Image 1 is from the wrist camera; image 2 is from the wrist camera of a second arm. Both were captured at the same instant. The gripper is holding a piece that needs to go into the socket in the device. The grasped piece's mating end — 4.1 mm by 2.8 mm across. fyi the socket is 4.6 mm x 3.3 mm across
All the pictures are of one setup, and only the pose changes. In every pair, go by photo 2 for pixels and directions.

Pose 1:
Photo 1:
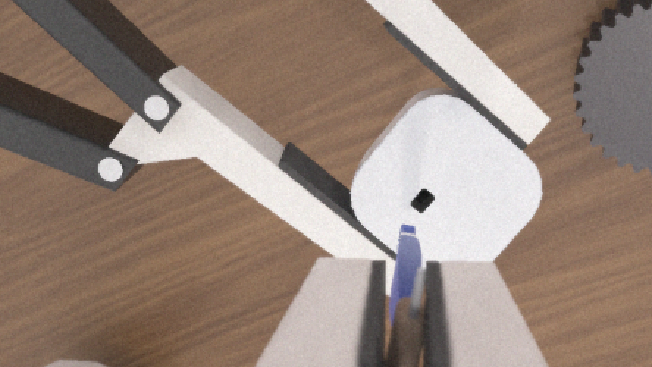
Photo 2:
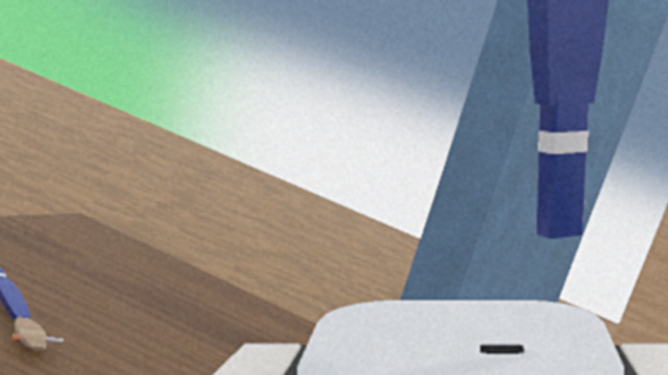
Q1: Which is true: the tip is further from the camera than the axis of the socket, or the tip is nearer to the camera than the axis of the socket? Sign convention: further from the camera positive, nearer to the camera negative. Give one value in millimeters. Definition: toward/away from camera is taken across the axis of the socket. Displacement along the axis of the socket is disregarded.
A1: 0.9
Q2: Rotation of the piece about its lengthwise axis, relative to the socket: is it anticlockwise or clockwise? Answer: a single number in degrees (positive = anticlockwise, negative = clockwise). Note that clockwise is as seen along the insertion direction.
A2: 29
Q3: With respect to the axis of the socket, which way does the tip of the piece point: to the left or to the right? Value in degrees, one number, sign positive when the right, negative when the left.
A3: 0
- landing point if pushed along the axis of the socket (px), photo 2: (555, 347)

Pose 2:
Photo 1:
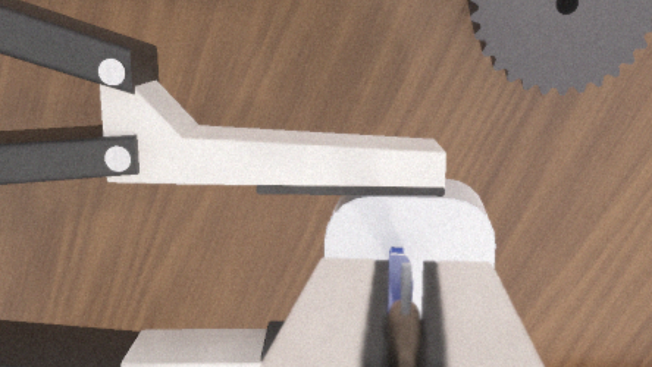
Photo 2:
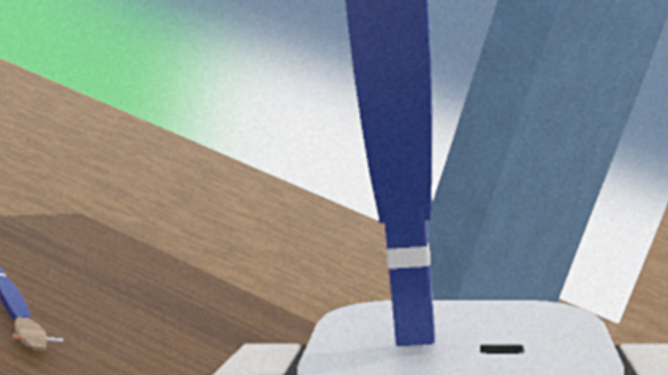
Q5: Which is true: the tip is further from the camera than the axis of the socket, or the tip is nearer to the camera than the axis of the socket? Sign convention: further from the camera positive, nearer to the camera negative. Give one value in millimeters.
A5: 0.2
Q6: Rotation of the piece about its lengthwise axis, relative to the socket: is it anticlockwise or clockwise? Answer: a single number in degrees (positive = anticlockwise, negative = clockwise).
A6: 0
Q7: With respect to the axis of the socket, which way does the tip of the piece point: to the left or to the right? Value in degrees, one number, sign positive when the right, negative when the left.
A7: 4
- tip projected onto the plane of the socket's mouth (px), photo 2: (415, 348)

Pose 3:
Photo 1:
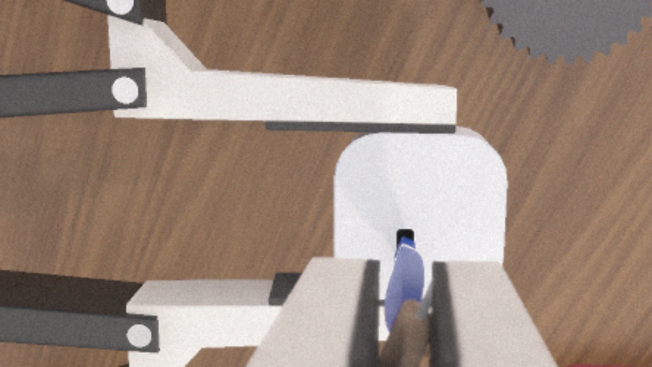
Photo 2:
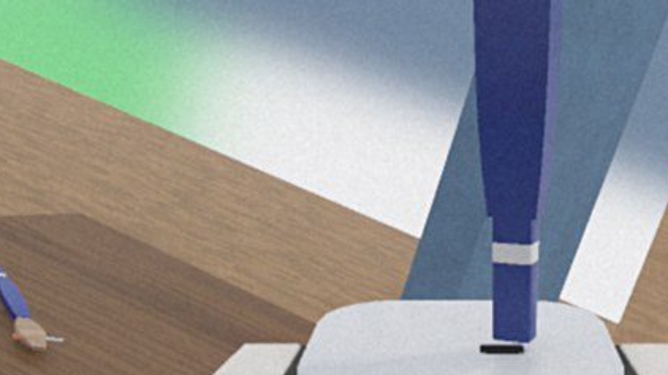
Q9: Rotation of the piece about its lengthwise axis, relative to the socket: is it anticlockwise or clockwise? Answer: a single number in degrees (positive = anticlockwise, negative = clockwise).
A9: -22
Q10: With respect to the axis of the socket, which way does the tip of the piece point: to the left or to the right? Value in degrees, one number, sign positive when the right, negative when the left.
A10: 0
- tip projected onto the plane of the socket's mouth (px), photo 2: (514, 348)
